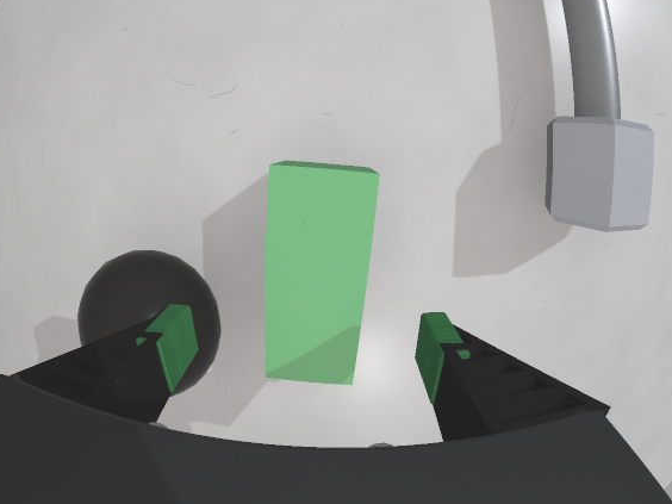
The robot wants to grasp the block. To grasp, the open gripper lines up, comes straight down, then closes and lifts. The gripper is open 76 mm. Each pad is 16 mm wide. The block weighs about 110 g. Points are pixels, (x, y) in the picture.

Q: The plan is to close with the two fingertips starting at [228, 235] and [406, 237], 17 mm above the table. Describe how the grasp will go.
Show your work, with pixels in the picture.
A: Way in: clear.
The fingers overlap it by 21 mm from their tips.
Width at the pads: 38 mm
Once gripped, the pads press on it head-on.
Weight: about 110 g
Center of mass: [317, 271], 15 mm horizontally from the middle of where it's gripped
The pads can hold that.
Answer: It's held firmly, and lifts cleanly.
